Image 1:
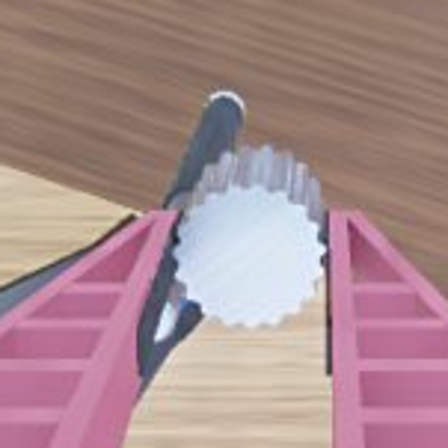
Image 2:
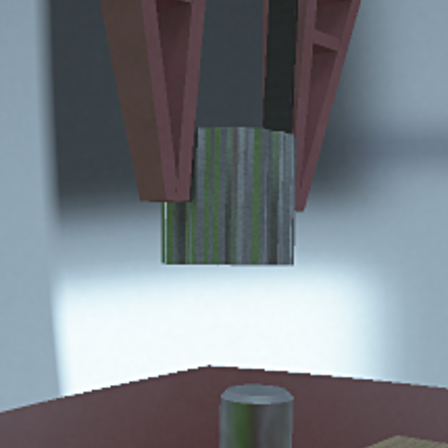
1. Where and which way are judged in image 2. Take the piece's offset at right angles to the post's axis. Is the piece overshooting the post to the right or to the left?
left
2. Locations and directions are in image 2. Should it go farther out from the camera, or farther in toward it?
Farther in toward the camera, 29.9 mm.
